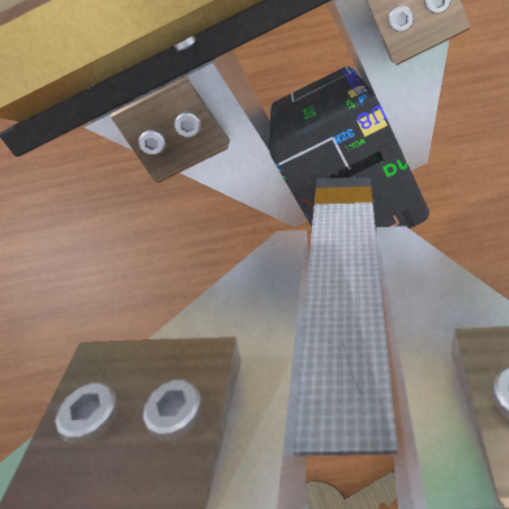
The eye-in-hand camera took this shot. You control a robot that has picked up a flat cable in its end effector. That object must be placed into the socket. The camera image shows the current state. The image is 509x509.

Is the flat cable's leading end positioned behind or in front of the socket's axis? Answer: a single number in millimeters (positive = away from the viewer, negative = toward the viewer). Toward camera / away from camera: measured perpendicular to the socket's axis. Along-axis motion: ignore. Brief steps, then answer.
Tip at [343, 180], socket at [355, 169]
Gap along the axis ≈ 2.3 mm
Pushed straight in, it lands at [342, 175]
Its miss has a component of 1.4 px away from the viewer
Scale that way ≈ 4.03 px/mm
Offset = 1.4 / 4.03 = 0.3 mm
Answer: +0.3
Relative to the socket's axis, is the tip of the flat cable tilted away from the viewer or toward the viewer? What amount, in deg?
toward, 2°
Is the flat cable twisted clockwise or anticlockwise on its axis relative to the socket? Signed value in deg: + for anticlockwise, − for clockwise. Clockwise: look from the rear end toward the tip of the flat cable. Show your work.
Across its tip, its midline runs from [316, 180] to [370, 179]
Matched to the socket, that would run from [319, 189] to [367, 170]
So it's rolled about 23° clockwise
Answer: -23
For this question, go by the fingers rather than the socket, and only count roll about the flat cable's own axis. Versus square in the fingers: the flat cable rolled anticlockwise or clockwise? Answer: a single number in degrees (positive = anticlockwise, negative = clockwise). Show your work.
Across its tip, its midline runs from [316, 180] to [370, 179]
Square in the fingers, that would run from [316, 180] to [370, 179]
So it's rolled about 0°
Answer: 0
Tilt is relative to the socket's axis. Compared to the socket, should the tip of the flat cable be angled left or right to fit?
Left.
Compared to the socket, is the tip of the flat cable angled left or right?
Right.
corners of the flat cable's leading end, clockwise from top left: [316, 178], [370, 177], [370, 181], [317, 183]
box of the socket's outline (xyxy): [327, 152, 383, 186]
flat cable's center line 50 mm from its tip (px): [343, 378]
